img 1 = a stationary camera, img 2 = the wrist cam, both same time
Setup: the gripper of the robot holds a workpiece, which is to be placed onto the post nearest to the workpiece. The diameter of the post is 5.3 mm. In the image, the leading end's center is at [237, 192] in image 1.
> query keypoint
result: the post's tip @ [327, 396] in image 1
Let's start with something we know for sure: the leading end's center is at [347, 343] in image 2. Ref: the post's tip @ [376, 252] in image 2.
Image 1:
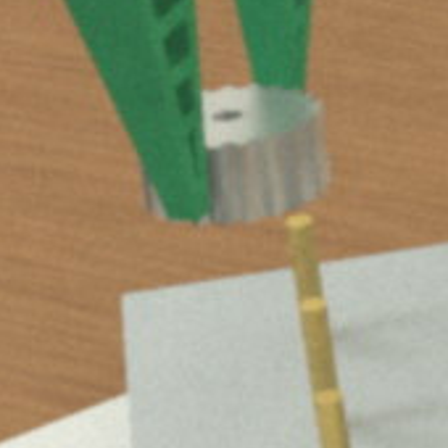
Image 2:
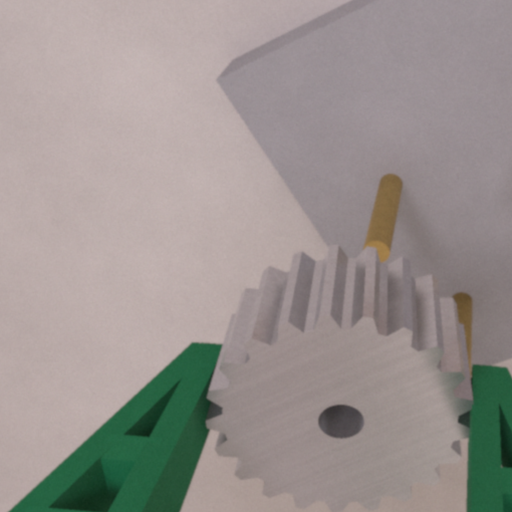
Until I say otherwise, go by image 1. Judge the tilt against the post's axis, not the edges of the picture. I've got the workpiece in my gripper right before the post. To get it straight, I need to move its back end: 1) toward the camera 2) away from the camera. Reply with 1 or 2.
1
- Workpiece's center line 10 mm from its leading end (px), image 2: [343, 395]
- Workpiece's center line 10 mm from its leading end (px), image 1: [230, 139]

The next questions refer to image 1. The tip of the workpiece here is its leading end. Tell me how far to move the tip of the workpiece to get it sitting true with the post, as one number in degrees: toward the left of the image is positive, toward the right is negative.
-2°

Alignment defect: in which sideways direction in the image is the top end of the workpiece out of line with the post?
Right
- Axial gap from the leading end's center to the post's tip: 39.5 mm

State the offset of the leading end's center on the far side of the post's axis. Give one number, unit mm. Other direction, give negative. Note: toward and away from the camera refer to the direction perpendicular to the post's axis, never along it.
6.9
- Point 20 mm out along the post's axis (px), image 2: [361, 320]
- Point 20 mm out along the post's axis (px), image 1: [313, 298]
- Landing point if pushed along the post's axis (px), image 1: [267, 387]
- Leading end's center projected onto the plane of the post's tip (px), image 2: [381, 197]
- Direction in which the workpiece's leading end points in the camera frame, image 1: [0.15, 0.90, 0.40]

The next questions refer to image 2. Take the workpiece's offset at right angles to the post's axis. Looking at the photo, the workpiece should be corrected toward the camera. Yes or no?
No

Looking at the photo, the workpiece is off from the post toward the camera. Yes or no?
Yes
